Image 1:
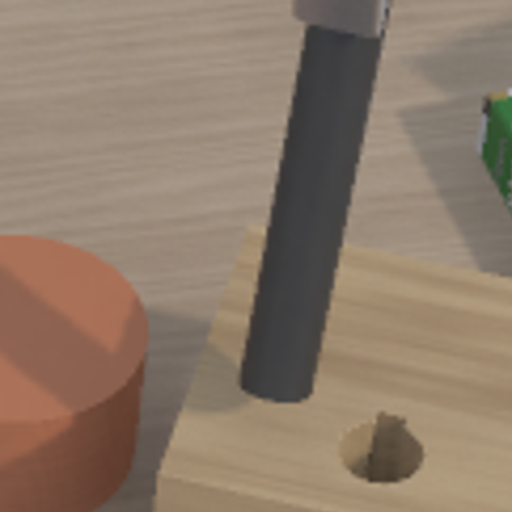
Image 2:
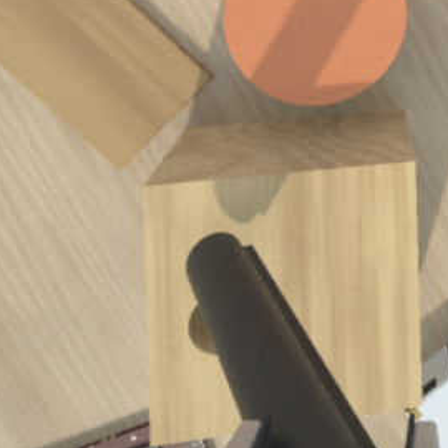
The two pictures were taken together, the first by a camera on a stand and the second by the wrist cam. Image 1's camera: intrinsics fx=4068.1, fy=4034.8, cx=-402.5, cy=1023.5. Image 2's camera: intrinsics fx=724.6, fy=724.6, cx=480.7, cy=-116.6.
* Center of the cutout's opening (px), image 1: x=380, y=451
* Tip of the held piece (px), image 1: x=275, y=386
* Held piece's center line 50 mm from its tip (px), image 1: x=339, y=59
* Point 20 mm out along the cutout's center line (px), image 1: x=398, y=354
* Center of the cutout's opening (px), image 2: x=219, y=323
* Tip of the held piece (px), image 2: x=214, y=260
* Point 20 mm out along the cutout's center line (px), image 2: x=198, y=389
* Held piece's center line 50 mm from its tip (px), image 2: x=288, y=413
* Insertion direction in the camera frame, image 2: [-0.17, 0.01, 0.99]
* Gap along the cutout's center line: 7.5 mm
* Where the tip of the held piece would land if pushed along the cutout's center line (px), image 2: x=222, y=242
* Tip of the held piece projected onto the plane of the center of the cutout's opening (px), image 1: x=269, y=422
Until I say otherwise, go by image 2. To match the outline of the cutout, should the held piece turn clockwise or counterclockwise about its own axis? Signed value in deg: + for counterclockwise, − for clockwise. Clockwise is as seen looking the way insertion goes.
2
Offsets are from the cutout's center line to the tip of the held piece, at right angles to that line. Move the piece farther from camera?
Yes
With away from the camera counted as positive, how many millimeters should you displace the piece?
15.9 mm
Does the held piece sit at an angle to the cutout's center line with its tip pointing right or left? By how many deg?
Left, 20°
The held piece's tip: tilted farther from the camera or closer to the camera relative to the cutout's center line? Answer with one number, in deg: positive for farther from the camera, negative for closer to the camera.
8
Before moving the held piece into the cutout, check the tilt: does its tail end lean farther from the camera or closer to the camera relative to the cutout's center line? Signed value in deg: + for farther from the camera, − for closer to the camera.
-8
